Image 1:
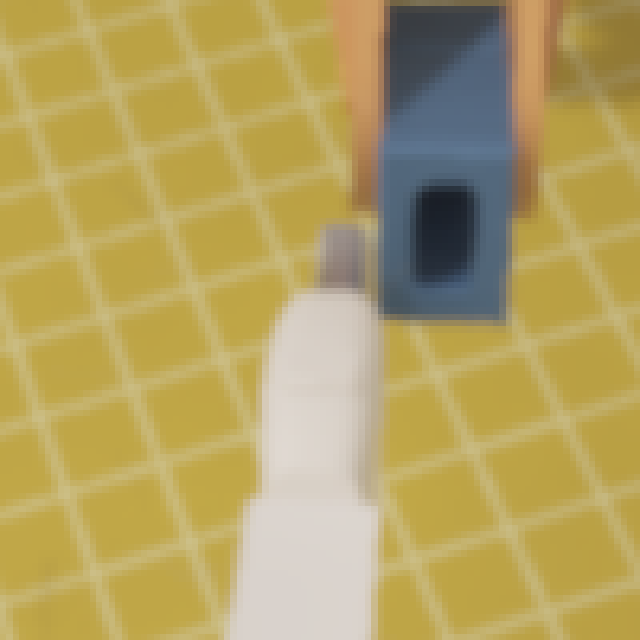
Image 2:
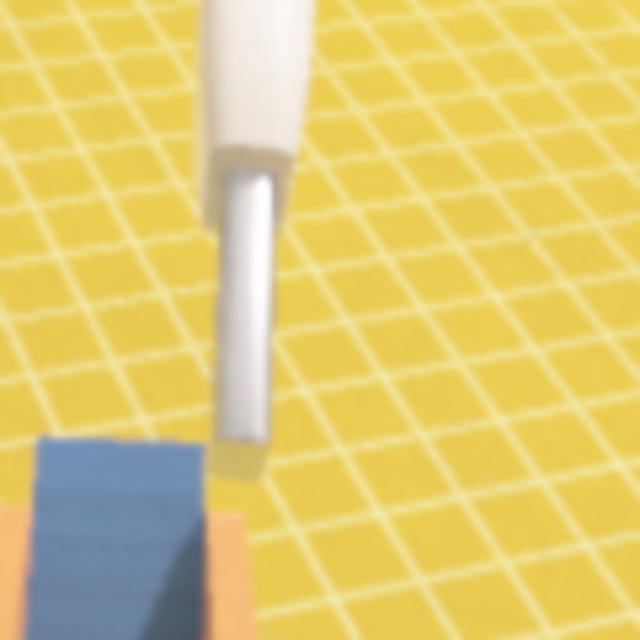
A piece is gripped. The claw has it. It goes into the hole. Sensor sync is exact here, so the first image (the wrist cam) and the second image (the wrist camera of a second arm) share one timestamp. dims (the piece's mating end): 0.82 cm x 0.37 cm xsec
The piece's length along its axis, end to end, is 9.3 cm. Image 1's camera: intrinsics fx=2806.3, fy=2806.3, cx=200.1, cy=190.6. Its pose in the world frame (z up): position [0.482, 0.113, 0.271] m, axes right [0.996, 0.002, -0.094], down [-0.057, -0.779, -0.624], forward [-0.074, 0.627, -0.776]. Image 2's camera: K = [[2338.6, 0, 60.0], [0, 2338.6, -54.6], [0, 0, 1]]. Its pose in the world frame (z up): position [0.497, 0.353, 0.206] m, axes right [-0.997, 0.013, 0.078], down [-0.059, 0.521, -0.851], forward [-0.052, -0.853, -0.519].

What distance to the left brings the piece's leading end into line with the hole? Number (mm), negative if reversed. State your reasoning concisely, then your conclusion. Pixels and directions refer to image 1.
Leading end at (343, 271), hole at (444, 238)
Gap along the axis ≈ 2.1 mm
Pushed straight in, it lands at (343, 259)
Its miss has a component of 100.1 px to the left
Scale that way ≈ 13.09 px/mm
Offset = 100.1 / 13.09 = 7.6 mm
Final answer: -7.6

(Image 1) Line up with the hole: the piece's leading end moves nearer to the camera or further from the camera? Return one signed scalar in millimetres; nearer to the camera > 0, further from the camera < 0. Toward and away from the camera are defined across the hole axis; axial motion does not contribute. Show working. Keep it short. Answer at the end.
Image 1: leading end at (343, 271), hole at (444, 238)
Image 2: leading end at (238, 461), hole at (119, 478)
Let g be the gap along the axis, d the offset away from image 1's camera, and s the offset to the right in image 1
s ≈ -7.6 mm
In image 1 it looks 2.3 mm out along the axis: 0.43 g + 0.9 d + 0.04 s = 2.3
In image 2 it looks 1.3 mm out along the axis: 0.94 g - 0.33 d + 0.01 s = 1.3
Solving: g = 2.1 mm, d = 1.9 mm
Final answer: +1.9

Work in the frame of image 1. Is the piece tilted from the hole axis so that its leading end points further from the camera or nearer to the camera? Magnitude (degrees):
Further, 1°

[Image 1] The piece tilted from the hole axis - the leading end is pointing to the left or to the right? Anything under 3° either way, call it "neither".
neither

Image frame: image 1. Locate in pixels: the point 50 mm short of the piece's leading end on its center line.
(306, 627)

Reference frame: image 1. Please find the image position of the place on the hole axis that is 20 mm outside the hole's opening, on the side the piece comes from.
(447, 362)

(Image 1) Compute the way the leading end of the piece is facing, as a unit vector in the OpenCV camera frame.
[0.09, -0.40, 0.91]

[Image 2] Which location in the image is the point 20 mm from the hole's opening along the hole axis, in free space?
(129, 192)

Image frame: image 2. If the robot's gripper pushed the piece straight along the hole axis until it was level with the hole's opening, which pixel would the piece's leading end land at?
(238, 493)

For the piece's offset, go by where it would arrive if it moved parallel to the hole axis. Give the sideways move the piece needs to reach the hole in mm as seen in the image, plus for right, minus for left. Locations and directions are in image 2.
-7.6 mm

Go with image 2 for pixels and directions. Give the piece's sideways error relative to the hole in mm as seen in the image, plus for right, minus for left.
+7.6 mm
